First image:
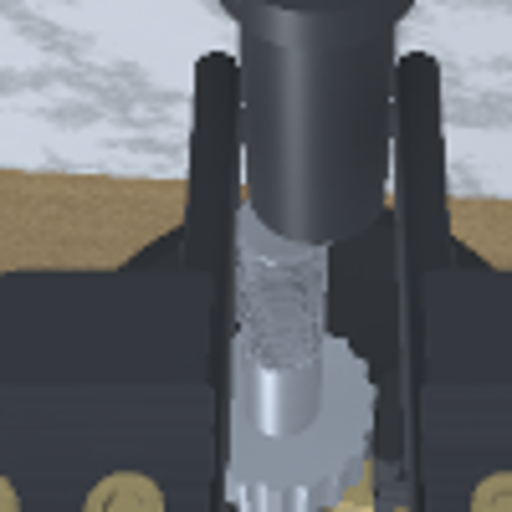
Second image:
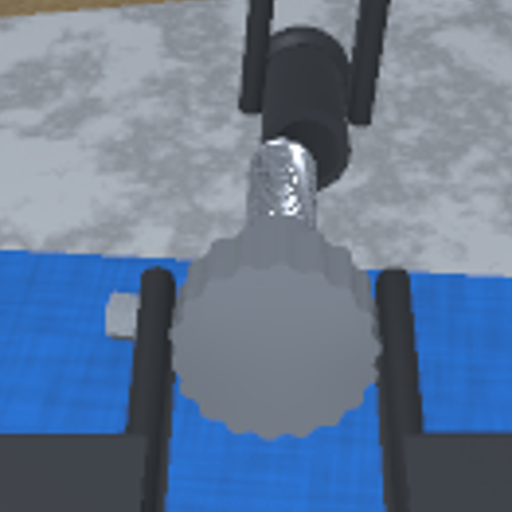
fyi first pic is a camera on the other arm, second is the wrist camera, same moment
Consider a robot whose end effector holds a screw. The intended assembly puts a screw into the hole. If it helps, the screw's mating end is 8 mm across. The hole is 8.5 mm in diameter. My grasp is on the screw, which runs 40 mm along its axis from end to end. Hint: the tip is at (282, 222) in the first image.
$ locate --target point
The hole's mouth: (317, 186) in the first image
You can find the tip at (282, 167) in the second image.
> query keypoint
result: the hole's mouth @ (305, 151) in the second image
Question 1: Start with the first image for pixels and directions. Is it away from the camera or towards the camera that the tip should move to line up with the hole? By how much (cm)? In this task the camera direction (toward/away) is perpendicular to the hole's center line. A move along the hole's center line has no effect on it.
0.0 cm
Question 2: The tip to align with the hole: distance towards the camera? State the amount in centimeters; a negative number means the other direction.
0.0
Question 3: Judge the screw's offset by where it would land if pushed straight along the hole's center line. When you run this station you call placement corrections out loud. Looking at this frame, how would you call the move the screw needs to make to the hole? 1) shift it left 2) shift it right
2
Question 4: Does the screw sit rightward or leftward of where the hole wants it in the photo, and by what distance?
Leftward, 3 mm
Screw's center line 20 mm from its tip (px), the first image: (282, 340)
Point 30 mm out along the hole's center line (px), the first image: (317, 369)
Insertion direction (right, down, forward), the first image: [0.00, -0.63, -0.78]
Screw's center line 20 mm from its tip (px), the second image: (279, 248)
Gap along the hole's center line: 0.5 cm
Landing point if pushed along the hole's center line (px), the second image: (282, 150)
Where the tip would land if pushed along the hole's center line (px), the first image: (281, 185)
